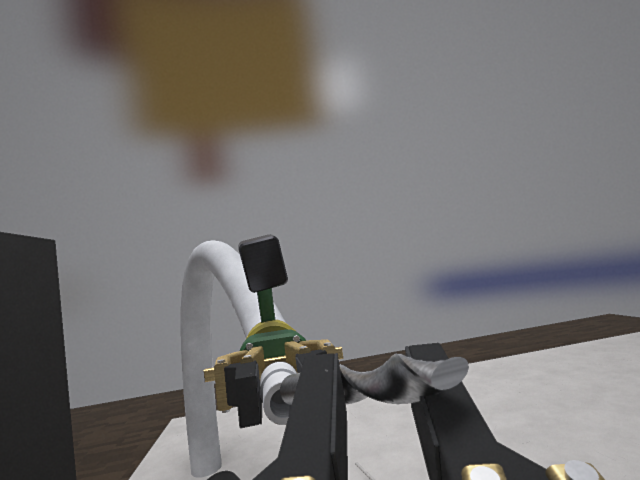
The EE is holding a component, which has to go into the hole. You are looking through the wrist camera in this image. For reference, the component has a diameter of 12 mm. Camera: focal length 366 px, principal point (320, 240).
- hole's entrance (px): (283, 403)
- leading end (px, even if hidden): (292, 389)
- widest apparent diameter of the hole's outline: 30 px
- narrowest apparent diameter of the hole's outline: 28 px
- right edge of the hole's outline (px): (297, 402)
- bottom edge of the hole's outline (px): (283, 418)
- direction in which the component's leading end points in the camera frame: [-0.43, 0.38, 0.82]
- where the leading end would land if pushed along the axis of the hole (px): (290, 384)
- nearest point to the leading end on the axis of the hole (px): (285, 408)
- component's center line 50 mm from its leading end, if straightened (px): (306, 429)
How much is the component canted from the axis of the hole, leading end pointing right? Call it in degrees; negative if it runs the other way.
-17
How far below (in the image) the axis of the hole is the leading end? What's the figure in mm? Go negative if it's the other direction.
-7
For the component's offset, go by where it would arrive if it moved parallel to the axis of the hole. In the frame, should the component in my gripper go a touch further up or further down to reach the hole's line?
down
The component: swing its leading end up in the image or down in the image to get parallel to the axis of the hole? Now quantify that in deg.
up, 13°
